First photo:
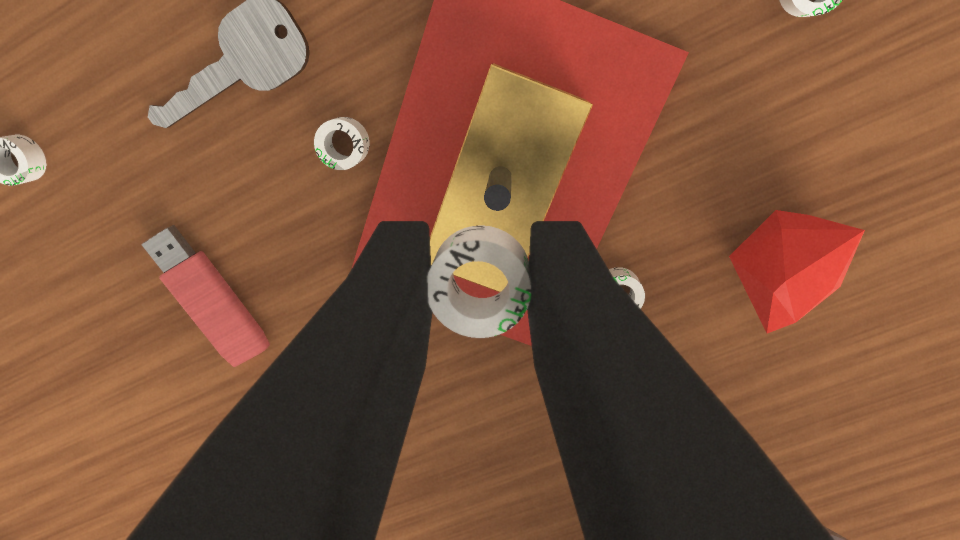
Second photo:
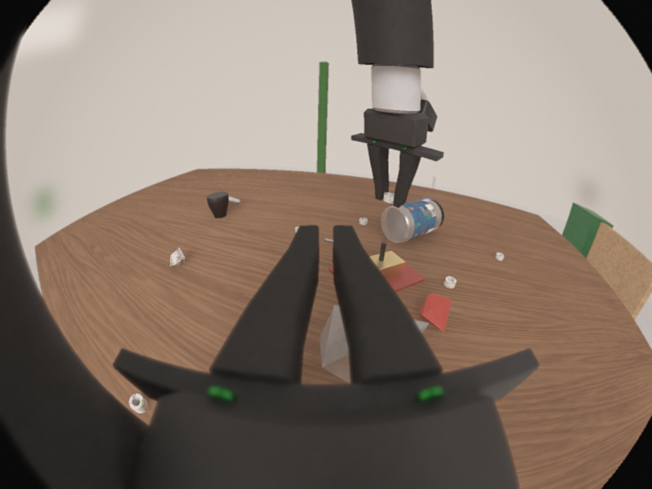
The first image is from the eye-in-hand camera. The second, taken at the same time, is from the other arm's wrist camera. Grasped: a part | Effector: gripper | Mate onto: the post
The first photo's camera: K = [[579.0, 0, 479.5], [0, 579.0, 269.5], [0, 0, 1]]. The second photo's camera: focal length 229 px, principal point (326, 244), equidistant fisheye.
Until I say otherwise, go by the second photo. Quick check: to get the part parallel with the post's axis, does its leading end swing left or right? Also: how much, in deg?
0 deg

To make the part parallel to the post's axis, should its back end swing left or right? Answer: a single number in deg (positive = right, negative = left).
0

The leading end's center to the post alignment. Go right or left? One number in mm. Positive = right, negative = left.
0.3
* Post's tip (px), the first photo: (497, 197)
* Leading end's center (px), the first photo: (481, 271)
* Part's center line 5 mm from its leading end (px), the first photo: (479, 283)
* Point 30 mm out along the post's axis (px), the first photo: (491, 233)
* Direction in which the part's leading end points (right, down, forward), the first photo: [0.07, -0.35, 0.93]
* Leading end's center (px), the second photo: (390, 201)
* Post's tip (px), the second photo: (384, 242)
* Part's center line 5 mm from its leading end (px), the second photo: (390, 196)
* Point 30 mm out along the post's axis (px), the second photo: (387, 219)
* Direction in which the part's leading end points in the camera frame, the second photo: [-0.03, 0.87, 0.49]
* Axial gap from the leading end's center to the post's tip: 52.2 mm
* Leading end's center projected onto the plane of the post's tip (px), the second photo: (383, 242)
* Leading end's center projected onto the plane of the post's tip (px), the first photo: (495, 196)
